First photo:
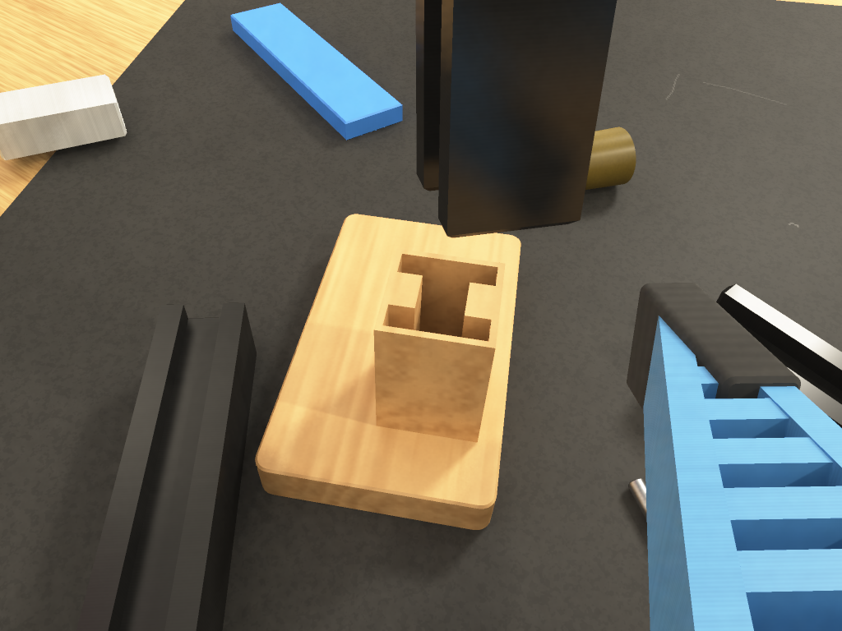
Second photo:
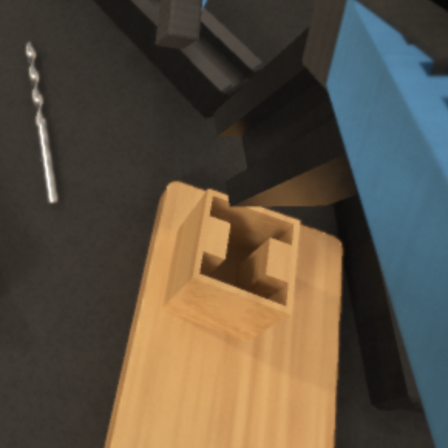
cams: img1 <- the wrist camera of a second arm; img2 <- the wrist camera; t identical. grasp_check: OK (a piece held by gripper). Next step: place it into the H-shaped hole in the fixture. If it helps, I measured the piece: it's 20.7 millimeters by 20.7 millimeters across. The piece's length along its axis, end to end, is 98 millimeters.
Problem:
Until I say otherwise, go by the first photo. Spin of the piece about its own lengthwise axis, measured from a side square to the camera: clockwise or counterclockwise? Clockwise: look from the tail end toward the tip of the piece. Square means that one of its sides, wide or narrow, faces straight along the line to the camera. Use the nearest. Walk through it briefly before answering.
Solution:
Across its tip, its midline runs from [437, 208] to [546, 196]
Square to the camera, that would run from [436, 199] to [550, 205]
So it's rolled about 20° counterclockwise
Final answer: Counterclockwise
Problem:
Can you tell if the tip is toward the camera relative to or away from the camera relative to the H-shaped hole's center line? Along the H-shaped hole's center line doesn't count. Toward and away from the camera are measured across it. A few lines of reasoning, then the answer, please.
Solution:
The first photo: tip at [493, 202], H-shaped hole at [442, 295]
The second photo: tip at [265, 159], H-shaped hole at [247, 248]
Let g be the gap along the axis, d the offset away from the first photo's camera, and s the offset to the right in the first photo
s ≈ 7.1 mm
In the first photo it looks 15.6 mm out along the axis: 0.69 g + 0.73 d - 0.03 s = 15.6
In the second photo it looks 16.4 mm out along the axis: 0.44 g - 0.73 d - 0.52 s = 16.4
Solving: g = 31.8 mm, d = -8.4 mm
Final answer: Toward
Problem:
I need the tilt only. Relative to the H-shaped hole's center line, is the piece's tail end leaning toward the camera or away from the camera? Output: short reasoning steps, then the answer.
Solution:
If it were straight, the piece would be seen about 52° from end-on
It's seen about 62° from end-on
Its tail end leans 62 - 52 = 10° away from the camera, so its tip points toward the camera
Final answer: Away
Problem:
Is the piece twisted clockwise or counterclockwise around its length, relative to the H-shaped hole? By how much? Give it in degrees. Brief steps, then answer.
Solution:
Across its tip, its midline runs from [437, 208] to [546, 196]
Matched to the H-shaped hole, that would run from [436, 198] to [550, 206]
So it's rolled about 22° counterclockwise
Final answer: Counterclockwise, 22°
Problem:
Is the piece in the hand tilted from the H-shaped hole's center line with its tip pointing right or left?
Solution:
Right
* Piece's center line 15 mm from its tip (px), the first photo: [499, 111]
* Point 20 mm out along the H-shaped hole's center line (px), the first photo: [449, 220]
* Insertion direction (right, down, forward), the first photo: [-0.03, 0.67, 0.74]
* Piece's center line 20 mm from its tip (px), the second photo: [304, 136]
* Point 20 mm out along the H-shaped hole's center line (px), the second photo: [276, 222]
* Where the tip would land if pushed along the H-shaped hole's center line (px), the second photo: [223, 208]
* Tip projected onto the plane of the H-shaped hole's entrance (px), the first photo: [474, 329]
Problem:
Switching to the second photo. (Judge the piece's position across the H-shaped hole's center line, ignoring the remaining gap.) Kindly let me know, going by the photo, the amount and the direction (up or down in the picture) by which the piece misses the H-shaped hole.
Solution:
Up, 10.2 mm
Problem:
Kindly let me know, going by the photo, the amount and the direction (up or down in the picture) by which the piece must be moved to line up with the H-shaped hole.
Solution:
Down, 10.2 mm
